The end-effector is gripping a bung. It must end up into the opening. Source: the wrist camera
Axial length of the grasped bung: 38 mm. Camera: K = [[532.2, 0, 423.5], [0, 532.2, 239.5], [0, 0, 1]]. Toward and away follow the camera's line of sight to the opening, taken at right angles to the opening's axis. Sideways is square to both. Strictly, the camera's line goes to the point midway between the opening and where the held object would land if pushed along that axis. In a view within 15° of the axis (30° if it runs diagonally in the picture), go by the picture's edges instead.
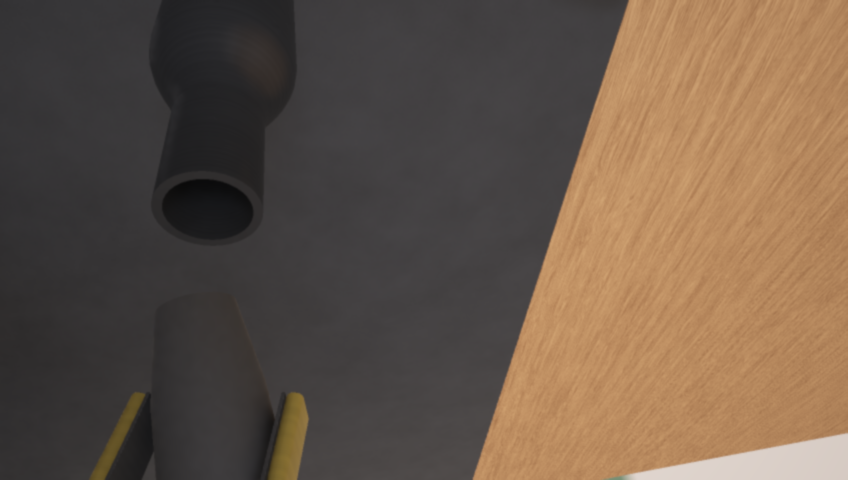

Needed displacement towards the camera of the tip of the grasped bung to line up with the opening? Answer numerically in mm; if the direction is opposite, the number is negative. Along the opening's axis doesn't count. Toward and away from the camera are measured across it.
-5
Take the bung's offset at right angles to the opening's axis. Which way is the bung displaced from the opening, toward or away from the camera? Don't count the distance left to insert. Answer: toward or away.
toward
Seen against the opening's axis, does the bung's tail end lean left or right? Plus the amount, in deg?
right, 14 degrees
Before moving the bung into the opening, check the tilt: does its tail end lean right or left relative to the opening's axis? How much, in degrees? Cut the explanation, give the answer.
right, 14 degrees
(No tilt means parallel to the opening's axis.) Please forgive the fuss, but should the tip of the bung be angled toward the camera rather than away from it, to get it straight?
No
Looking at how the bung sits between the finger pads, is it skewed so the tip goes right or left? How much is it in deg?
left, 18 degrees
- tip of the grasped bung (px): [196, 308]
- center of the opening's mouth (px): [208, 211]
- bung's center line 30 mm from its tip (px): [219, 452]
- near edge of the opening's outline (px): [212, 179]
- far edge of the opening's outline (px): [205, 239]
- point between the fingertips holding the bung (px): [222, 407]
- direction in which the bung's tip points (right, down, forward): [-0.31, -0.87, 0.39]
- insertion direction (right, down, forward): [-0.18, -0.74, 0.65]
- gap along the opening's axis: 34 mm
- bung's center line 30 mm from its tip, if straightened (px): [179, 448]
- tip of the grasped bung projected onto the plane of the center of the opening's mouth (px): [209, 198]
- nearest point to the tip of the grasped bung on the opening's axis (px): [196, 320]
